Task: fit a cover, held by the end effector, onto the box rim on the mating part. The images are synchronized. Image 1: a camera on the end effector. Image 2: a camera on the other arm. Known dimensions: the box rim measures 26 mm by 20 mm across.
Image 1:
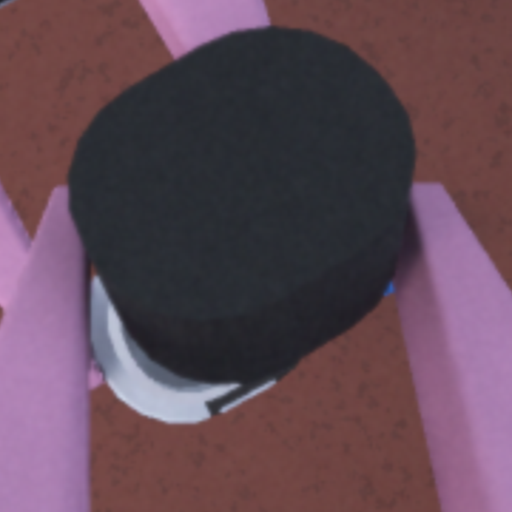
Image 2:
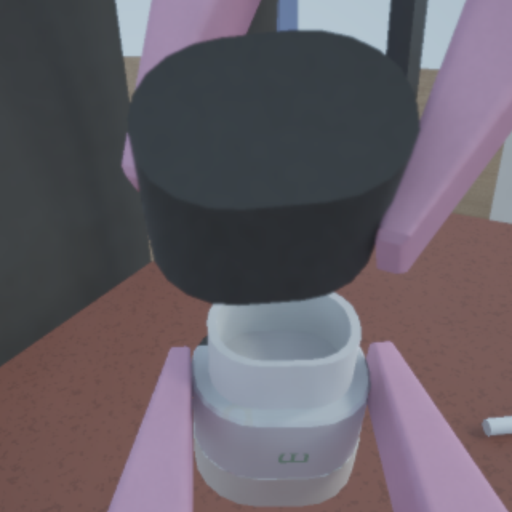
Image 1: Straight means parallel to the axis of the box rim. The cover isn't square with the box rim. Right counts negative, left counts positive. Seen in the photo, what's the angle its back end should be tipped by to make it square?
-9°
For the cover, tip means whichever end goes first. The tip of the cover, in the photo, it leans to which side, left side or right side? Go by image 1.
right
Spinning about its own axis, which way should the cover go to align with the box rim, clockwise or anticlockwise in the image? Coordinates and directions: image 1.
It should go clockwise.
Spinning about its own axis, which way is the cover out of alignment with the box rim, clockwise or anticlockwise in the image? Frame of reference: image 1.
It's out anticlockwise.
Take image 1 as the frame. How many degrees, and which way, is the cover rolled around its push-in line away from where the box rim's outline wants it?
3° counterclockwise.
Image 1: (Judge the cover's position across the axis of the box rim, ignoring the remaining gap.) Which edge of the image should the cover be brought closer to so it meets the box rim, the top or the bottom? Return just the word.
bottom
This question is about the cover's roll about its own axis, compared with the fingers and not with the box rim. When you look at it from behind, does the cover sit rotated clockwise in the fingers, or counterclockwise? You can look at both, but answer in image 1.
counterclockwise
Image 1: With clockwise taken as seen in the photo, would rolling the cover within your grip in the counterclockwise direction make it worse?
Yes
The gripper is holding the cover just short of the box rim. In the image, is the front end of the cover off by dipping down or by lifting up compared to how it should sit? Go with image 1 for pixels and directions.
down
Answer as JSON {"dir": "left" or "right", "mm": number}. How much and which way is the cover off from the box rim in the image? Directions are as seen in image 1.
{"dir": "right", "mm": 2}
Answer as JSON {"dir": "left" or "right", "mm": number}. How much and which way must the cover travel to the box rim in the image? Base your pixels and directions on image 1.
{"dir": "left", "mm": 2}
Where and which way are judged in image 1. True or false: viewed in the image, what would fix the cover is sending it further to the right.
False
